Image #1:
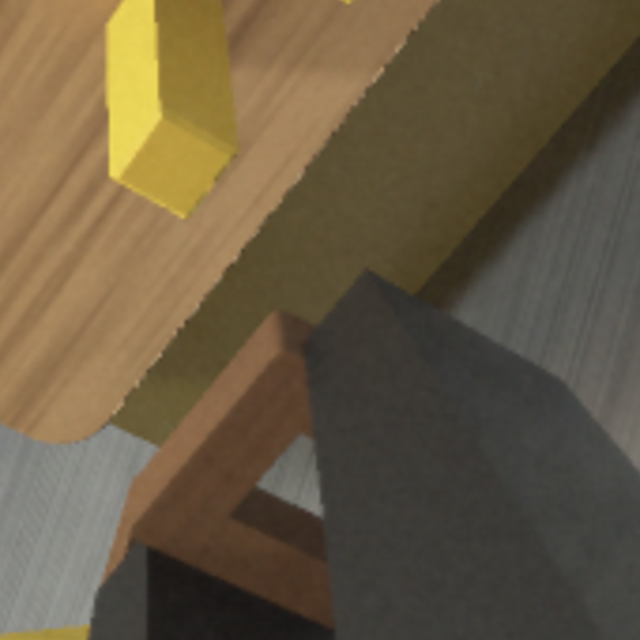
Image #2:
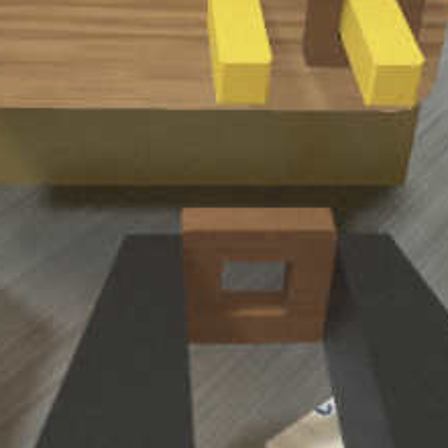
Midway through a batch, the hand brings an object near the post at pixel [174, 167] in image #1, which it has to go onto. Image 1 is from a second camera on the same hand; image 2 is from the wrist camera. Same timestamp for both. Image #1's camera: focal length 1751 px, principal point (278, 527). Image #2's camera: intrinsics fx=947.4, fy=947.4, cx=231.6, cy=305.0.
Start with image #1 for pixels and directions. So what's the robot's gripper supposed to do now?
Move the object 7 mm left and 6 mm towards the camera. Then guide it straight on.
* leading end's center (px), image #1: (309, 455)
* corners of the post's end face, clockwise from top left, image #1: (161, 117), (230, 156), (185, 215), (118, 178)
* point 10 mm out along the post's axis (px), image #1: (178, 246)
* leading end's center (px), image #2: (252, 265)
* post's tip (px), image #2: (244, 83)
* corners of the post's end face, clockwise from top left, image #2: (223, 62), (267, 63), (264, 103), (221, 102)
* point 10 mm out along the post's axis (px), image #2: (251, 124)
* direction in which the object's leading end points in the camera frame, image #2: [-0.07, -0.66, 0.75]
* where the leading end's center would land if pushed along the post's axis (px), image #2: (235, 146)
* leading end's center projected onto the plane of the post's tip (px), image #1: (278, 235)
